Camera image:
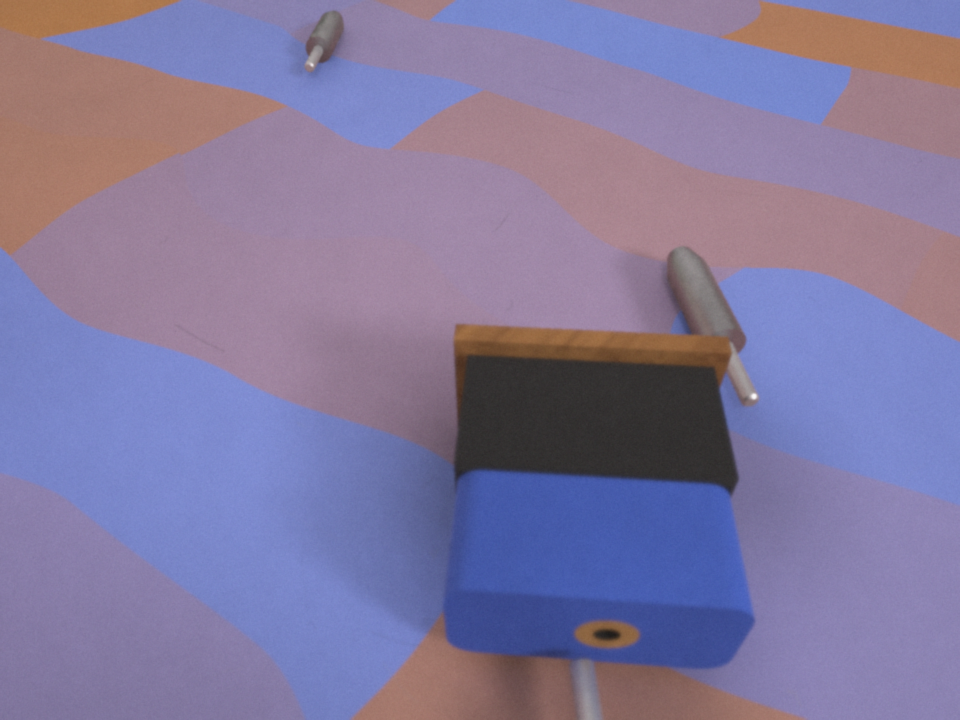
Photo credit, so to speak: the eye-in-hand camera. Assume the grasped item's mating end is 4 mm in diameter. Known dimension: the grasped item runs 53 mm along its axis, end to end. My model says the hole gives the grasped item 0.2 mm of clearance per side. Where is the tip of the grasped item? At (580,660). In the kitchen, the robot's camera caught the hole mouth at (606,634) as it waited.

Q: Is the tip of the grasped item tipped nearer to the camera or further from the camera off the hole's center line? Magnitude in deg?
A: 1° nearer
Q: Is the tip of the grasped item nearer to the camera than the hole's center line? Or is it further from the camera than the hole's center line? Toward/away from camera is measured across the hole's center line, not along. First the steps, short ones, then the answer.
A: Tip at (580,660), hole at (606,634)
Gap along the axis ≈ 1.8 mm
Pushed straight in, it lands at (580,649)
Its miss has a component of 15.0 px further from the camera
Scale that way ≈ 2.62 px/mm
Offset = 15.0 / 2.62 = 5.7 mm
So: further
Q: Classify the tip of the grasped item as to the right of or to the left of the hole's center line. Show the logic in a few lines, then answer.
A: Tip at (580,660), hole at (606,634)
Gap along the axis ≈ 1.8 mm
Pushed straight in, it lands at (580,649)
Its miss has a component of 27.0 px to the left
Scale that way ≈ 6.34 px/mm
Offset = 27.0 / 6.34 = 4.3 mm
So: left
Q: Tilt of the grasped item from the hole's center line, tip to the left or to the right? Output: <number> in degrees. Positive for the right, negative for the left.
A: -8
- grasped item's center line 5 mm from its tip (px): (585,692)
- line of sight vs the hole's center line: 67°
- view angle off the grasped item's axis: 70°
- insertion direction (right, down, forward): [0.08, -0.71, 0.70]
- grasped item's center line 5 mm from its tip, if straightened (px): (581,692)
